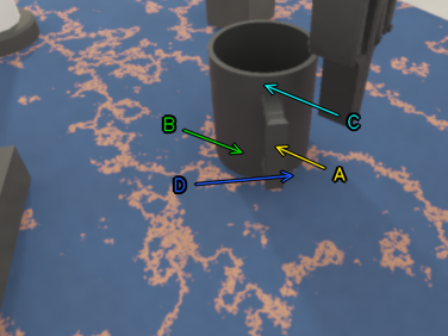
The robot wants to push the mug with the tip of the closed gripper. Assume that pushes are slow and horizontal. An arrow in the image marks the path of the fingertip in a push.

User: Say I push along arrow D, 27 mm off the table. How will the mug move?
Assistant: It slides, and turns counterclockwise by about 35° (seen from above).
